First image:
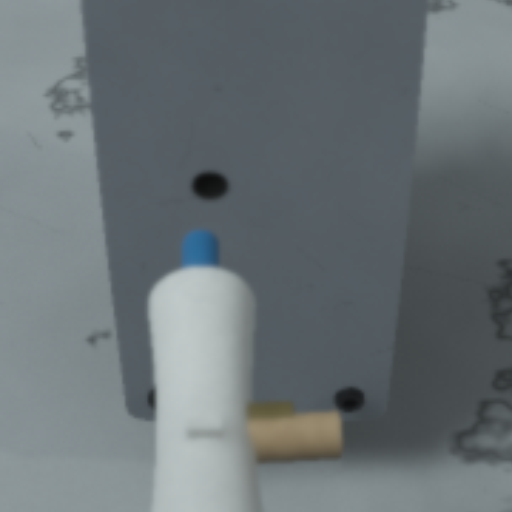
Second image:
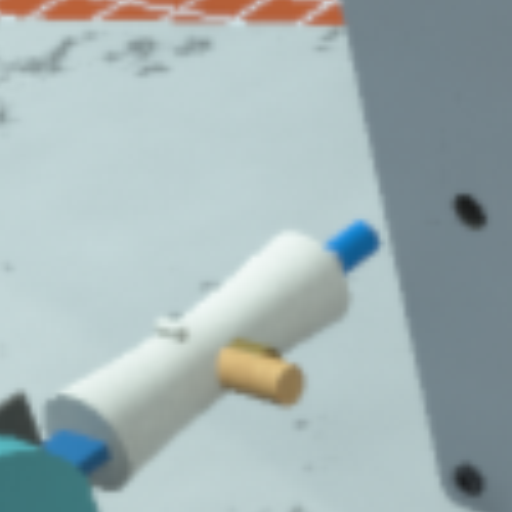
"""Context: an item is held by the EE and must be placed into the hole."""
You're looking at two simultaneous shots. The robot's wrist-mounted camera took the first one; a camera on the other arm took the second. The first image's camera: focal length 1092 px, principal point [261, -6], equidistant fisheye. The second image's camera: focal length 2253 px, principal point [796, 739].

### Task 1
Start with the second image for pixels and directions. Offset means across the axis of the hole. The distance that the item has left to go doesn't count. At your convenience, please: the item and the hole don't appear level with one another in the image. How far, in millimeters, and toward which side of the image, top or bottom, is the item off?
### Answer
Toward the top, 4.2 mm

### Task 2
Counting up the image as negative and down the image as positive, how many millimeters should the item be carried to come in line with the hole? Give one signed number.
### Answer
+4.2 mm

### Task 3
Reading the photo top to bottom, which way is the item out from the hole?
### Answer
Toward the top

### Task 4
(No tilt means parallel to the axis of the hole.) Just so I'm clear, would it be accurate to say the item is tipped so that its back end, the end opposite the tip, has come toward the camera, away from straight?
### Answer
Yes

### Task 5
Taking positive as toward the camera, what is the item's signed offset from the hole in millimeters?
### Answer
+2.9 mm
